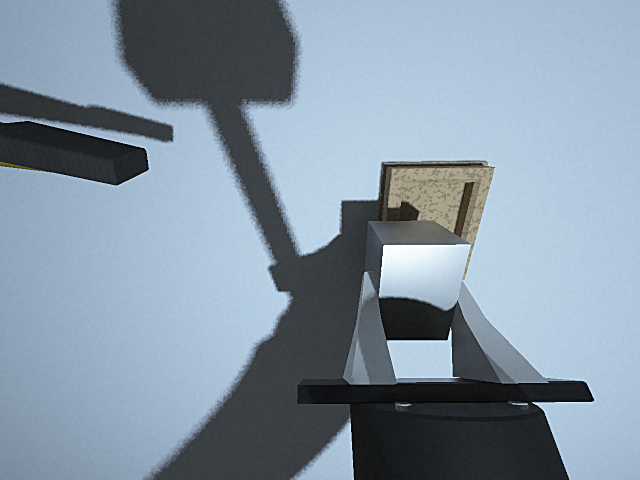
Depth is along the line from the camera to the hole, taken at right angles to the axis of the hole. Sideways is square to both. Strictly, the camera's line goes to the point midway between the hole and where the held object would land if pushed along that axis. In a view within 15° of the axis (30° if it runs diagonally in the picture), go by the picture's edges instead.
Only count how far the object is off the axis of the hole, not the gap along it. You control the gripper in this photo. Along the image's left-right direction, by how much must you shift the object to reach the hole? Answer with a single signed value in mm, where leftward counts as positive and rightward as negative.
-25.6 mm
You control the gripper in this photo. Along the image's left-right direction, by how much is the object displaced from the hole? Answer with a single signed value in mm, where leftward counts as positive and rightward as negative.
+25.6 mm
